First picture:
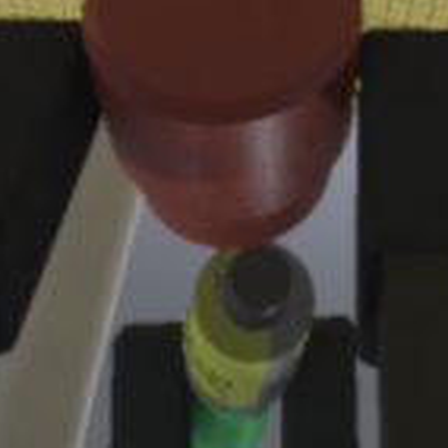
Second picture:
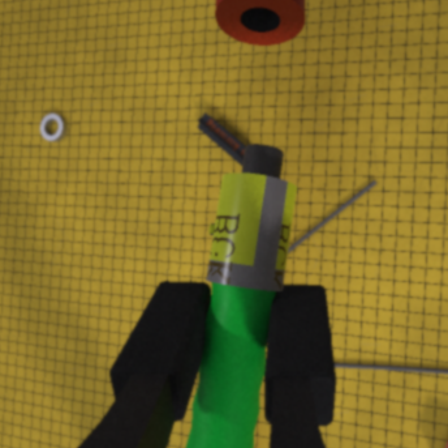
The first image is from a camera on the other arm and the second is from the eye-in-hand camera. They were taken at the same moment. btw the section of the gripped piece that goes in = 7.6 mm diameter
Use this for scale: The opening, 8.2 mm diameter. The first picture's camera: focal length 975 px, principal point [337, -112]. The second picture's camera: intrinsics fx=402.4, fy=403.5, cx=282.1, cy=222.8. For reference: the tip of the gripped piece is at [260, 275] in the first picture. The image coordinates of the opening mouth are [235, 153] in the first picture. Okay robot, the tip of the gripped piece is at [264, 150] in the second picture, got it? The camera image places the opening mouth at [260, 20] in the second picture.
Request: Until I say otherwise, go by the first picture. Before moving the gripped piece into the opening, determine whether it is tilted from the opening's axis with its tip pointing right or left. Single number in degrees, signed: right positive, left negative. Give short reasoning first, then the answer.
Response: Tip at [260, 275]
50 mm back along its center line: [227, 410]
If it were straight, that would be at [267, 414]
The difference has a component of 39.6 px left
At about 6.78 px/mm, that's 39.6 / 6.78 = 5.8 mm
Its rear end leans asin(5.8 / 50) = 7° that way, so its tip points right
So: 7
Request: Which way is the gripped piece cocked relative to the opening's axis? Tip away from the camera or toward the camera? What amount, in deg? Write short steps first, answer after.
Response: Tip at [260, 275]
50 mm back along its center line: [227, 410]
If it were straight, that would be at [267, 414]
The difference has a component of 8.0 px away from the camera
At about 7.33 px/mm, that's 8.0 / 7.33 = 1.1 mm
Its rear end leans asin(1.1 / 50) = 1° that way, so its tip points toward the camera
So: Toward, 1°
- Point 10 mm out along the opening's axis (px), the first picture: [239, 204]
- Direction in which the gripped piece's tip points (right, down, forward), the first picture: [0.15, -0.68, -0.72]
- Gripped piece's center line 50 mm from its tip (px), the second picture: [224, 419]
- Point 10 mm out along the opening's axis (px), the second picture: [258, 67]
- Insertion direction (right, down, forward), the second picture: [0.02, -0.99, 0.12]
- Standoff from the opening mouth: 27.0 mm
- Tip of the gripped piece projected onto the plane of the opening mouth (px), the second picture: [268, 19]
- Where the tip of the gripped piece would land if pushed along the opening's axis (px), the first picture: [254, 154]
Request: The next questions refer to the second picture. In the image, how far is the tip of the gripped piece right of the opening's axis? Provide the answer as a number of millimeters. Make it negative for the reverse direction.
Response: 1.7
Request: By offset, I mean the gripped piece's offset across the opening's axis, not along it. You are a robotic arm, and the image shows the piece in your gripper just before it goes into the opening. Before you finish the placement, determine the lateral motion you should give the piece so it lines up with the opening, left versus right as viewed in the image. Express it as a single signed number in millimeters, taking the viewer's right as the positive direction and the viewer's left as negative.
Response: -1.7 mm
